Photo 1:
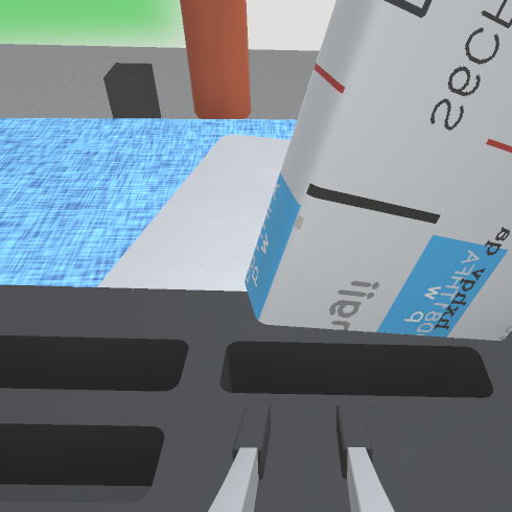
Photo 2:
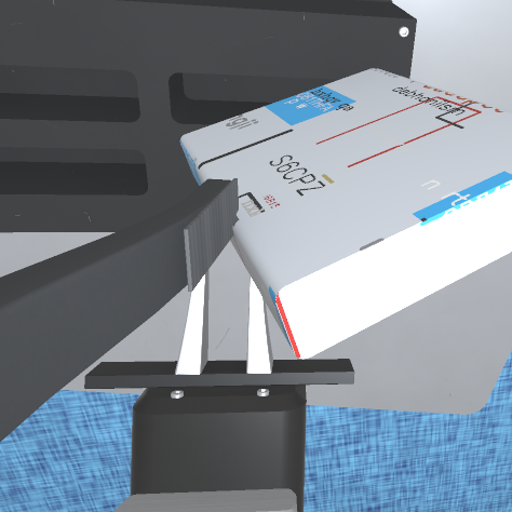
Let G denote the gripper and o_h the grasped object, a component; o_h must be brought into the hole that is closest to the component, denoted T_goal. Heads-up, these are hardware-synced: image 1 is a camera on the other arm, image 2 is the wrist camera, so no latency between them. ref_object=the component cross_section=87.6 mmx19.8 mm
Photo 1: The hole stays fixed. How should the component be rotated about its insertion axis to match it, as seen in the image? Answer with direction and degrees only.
clockwise 16.7 degrees

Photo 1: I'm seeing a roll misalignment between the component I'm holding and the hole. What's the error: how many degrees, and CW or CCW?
16.7° CCW

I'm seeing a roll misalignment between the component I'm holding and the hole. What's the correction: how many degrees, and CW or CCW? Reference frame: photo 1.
16.7° CW

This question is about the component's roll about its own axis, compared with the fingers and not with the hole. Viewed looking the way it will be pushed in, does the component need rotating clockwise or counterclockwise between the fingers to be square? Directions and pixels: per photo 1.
clockwise

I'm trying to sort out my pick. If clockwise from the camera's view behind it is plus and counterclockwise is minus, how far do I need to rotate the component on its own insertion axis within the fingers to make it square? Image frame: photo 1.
15.2°

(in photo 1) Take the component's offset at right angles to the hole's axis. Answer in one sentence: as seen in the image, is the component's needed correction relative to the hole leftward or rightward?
Its needed correction is leftward.

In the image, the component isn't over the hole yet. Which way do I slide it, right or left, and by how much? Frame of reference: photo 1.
Left, 6.2 mm

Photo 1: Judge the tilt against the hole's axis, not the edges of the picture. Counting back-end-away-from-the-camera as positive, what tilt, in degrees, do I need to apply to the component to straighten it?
-9.4 degrees

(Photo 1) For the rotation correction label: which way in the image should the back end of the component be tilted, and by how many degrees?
Left, 16.0°

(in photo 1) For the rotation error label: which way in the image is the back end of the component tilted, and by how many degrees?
Right, 16.0°
